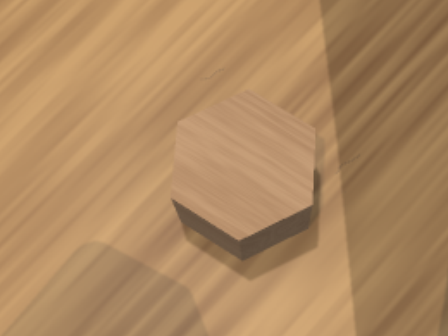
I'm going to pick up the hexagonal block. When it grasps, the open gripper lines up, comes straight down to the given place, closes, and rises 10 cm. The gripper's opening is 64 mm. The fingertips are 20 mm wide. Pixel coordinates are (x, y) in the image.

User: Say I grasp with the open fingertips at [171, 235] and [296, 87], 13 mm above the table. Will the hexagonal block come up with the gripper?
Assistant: Yes.
